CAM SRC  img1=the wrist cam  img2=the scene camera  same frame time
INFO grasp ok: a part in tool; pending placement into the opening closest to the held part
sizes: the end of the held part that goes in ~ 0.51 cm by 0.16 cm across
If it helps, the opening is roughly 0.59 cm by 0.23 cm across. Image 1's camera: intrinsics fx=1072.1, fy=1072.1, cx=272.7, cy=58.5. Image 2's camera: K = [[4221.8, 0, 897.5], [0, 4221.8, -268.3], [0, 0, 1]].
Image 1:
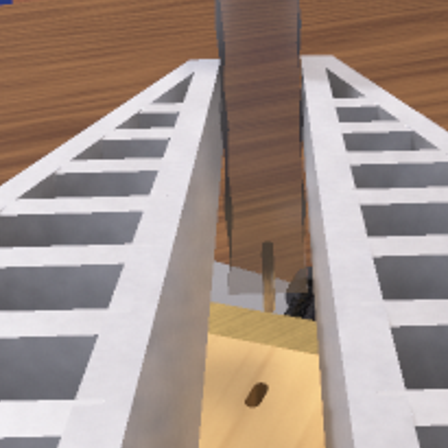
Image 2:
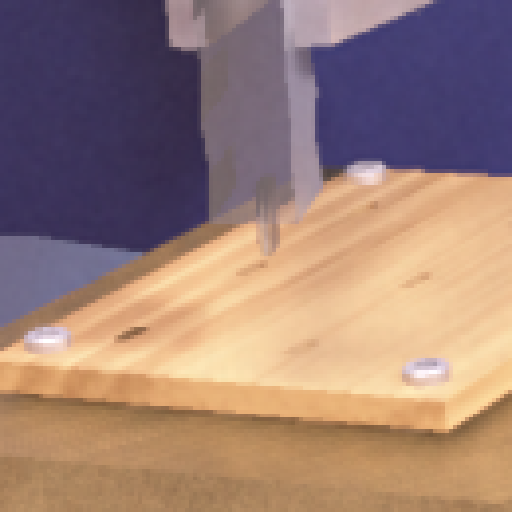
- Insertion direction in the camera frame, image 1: [0.00, 0.95, 0.32]
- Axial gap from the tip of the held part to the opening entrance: 13 mm
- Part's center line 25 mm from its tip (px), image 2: [255, 46]
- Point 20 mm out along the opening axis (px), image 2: [285, 186]
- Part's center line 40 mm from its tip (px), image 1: [259, 30]
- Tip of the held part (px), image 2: [269, 249]
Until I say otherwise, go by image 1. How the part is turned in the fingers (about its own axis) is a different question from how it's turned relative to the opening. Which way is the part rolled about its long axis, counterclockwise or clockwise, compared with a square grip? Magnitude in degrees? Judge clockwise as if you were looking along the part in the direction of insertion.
0°
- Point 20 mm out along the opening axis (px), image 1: [255, 271]
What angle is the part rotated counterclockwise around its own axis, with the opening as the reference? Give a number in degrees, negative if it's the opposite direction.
+19
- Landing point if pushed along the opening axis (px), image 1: [269, 382]
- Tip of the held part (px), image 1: [269, 303]
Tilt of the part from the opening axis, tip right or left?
Right
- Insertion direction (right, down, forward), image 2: [0.06, 0.98, 0.17]
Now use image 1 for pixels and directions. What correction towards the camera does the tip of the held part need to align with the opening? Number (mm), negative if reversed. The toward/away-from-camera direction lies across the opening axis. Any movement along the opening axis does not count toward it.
+3
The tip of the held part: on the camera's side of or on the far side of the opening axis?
Far side
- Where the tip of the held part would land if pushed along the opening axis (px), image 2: [279, 355]
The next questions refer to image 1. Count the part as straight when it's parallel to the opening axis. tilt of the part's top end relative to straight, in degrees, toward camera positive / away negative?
-2°
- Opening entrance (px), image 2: [300, 347]
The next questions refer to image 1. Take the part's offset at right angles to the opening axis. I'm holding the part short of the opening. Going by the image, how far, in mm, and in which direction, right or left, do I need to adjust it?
2 mm, left
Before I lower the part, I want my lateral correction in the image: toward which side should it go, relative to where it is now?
The left.
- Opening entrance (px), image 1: [256, 394]
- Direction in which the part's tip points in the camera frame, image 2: [0.04, 0.98, 0.21]
